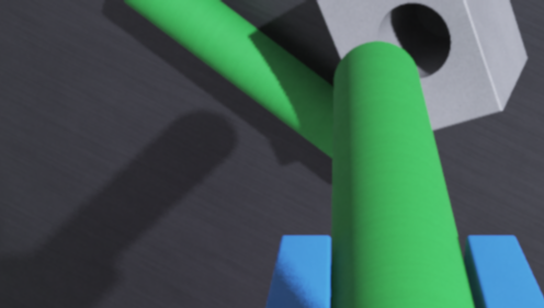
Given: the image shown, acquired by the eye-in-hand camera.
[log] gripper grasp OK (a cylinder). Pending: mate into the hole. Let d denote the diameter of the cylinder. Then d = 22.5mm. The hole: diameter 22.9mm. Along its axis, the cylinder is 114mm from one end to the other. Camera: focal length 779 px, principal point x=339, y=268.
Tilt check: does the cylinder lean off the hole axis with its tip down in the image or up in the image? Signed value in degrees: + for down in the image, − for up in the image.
-0.6
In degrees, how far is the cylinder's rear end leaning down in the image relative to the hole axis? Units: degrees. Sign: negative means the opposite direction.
0.6
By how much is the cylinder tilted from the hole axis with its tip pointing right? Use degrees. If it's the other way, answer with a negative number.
-19.5
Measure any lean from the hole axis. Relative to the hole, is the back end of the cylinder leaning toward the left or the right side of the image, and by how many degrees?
Toward the right side, 19.5 degrees
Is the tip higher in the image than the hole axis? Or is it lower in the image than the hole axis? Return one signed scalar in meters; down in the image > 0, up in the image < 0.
0.0002
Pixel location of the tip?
x=376, y=83
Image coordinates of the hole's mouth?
x=413, y=41
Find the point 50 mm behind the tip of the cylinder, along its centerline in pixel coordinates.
x=385, y=169
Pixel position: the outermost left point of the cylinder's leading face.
x=333, y=83
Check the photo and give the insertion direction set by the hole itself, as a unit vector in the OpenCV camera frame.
[0.33, -0.52, 0.79]
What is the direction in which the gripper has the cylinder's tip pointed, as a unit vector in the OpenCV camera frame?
[0.00, -0.56, 0.83]
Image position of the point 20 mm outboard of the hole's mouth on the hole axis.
x=395, y=62
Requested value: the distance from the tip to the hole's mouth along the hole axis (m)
0.0377 m
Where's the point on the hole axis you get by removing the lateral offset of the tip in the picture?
x=376, y=82
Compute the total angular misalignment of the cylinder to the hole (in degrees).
19.5 deg
